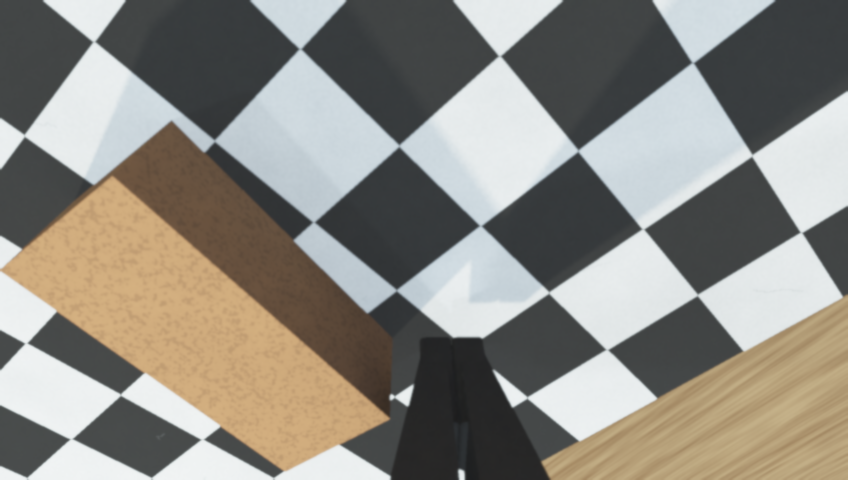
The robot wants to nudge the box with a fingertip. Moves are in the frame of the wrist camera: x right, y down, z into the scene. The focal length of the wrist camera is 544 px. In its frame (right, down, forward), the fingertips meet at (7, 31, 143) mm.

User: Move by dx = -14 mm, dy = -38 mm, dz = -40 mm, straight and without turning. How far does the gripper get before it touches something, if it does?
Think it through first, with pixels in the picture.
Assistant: Path of the gripper's tip: (450, 359) to (385, 208)
Height above the table: 13 mm to 26 mm
Nothing is in the way.
Answer: All the way
